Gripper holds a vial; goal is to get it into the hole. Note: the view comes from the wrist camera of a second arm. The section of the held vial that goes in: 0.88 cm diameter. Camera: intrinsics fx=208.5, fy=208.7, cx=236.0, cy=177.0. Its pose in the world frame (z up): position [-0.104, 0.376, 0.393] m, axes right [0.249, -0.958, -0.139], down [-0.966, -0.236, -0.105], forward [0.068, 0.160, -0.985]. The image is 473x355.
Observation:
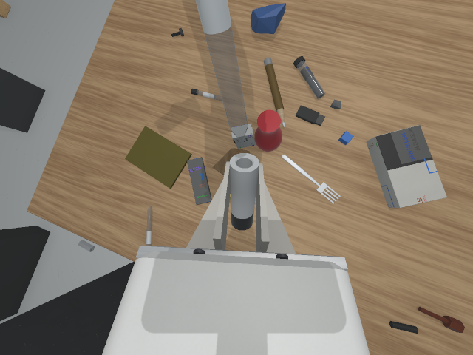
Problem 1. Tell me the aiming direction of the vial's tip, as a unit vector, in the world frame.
[-0.44, -0.17, -0.88]
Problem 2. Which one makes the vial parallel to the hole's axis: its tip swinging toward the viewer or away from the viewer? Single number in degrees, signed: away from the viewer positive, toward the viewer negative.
-12
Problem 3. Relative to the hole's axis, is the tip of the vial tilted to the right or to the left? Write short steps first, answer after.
Tip at [241, 138]
50 mm back along its center line: [216, 22]
If it were straight, that would be at [245, 11]
The difference has a component of 26.8 px to the left
At about 3.14 px/mm, that's 26.8 / 3.14 = 8.5 mm
Its tail end leans asin(8.5 / 50) = 10° that way, so its tip points to the right
So: Right
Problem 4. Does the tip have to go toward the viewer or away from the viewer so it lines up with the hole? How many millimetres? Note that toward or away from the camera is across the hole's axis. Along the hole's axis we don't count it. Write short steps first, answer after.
Tip at [241, 138], hole at [244, 162]
Gap along the axis ≈ 19.1 mm
Pushed straight in, it lands at [240, 167]
Its miss has a component of 5.3 px toward the viewer
Scale that way ≈ 1.15 px/mm
Offset = 5.3 / 1.15 = 4.6 mm
So: 4.6 mm away
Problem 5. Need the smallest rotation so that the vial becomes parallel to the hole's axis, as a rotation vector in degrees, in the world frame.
[5, 14, -5]
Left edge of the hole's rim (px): [236, 161]
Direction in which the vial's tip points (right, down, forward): [0.17, 0.56, 0.81]
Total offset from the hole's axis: 5.0 mm
